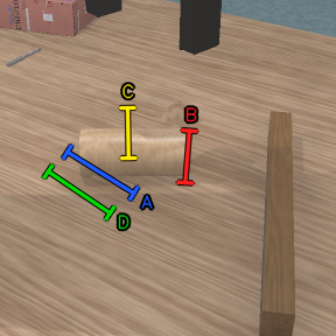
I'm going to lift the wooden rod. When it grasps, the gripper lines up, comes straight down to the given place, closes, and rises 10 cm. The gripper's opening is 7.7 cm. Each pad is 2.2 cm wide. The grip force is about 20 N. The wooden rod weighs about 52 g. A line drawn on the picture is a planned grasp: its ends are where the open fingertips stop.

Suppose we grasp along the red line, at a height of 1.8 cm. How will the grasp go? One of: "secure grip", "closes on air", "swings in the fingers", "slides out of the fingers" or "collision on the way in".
secure grip
